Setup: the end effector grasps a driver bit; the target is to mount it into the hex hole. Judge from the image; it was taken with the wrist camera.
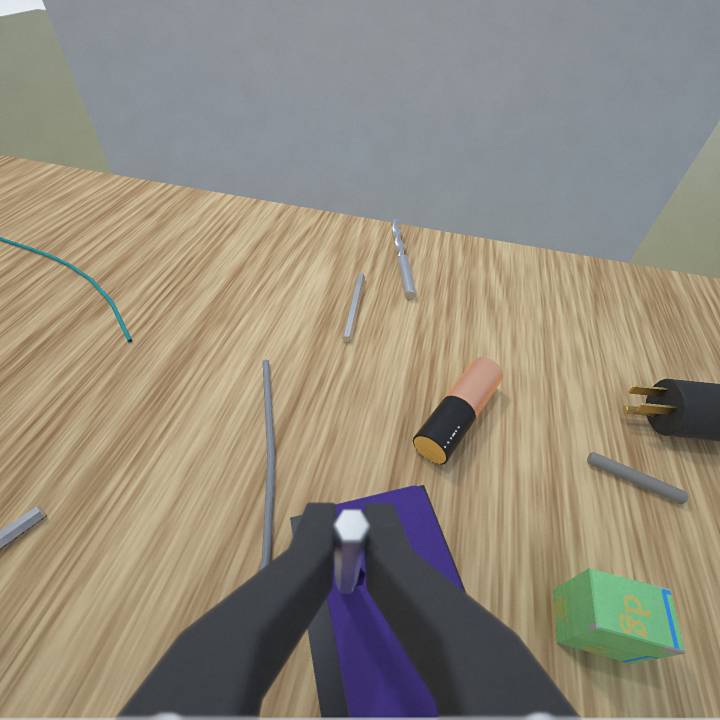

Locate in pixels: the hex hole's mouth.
[355, 576]

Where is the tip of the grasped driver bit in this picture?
[346, 583]

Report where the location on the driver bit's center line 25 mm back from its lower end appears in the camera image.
[347, 569]

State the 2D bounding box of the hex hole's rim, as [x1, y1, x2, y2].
[345, 565, 365, 587]

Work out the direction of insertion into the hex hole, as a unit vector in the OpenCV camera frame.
[-0.05, 0.66, 0.75]

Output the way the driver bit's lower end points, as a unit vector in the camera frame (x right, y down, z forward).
[-0.04, 0.60, 0.80]

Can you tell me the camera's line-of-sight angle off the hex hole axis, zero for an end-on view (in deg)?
14 deg

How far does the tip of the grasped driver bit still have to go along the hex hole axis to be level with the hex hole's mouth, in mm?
Unclear from nearly end-on: about 0 to 11 mm. A look from the side would help.

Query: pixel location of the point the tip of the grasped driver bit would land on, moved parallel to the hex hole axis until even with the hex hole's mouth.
[345, 586]

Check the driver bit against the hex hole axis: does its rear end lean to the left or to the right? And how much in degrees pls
0 deg

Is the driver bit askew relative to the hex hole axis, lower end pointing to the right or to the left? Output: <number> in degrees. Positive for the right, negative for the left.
0

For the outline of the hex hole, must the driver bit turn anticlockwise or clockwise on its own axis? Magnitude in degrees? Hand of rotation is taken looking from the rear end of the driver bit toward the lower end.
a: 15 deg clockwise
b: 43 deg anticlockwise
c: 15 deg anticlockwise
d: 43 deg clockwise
c

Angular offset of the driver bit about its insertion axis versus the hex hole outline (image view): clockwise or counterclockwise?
clockwise

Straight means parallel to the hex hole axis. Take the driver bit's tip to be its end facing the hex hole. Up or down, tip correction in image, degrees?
Down 5°

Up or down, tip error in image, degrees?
Up 5°

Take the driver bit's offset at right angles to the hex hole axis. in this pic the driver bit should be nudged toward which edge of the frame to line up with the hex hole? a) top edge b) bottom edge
a

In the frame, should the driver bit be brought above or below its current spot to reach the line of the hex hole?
Above

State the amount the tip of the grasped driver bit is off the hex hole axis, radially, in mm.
4.5 mm
